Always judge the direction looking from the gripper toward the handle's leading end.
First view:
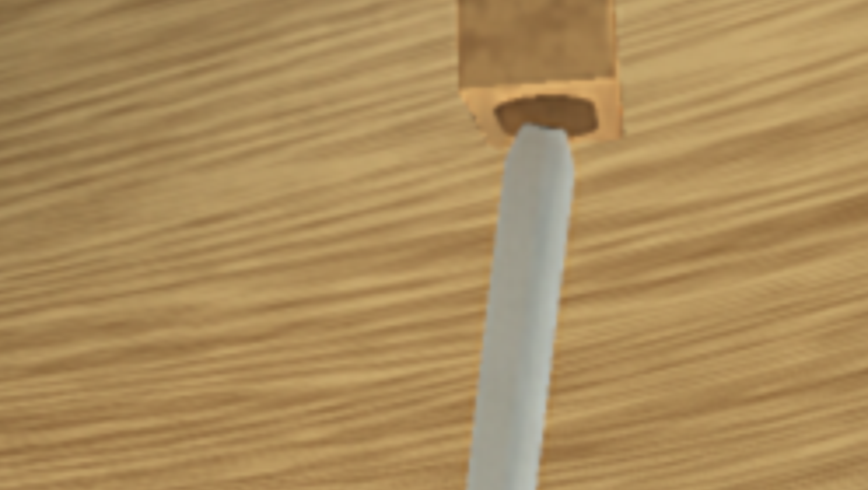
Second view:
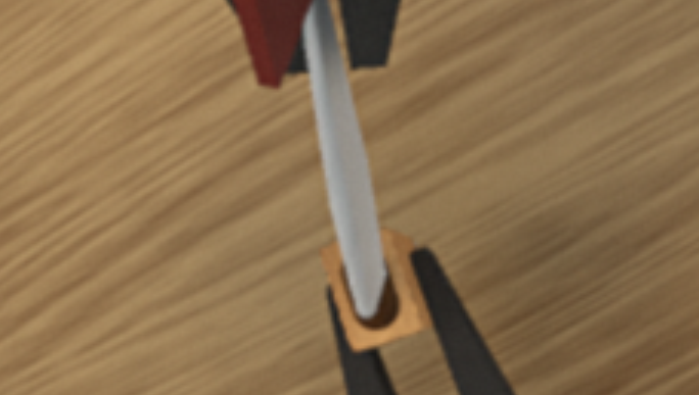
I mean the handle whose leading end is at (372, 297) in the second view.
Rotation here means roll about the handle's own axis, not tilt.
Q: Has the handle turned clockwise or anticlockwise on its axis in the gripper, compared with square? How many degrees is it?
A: Clockwise, 19 deg
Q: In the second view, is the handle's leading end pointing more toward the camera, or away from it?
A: Away
